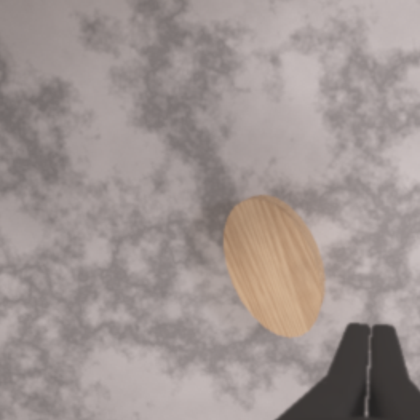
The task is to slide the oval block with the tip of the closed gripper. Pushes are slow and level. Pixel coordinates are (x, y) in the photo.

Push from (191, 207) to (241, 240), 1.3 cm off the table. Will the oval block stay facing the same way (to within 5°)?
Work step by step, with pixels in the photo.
In the photo, it goes mostly right.
The center of mass is at (276, 264).
The push's line passes through the center of mass.
Pushing right, through the center of mass, slides it with almost no turn.
Answer: Yes.
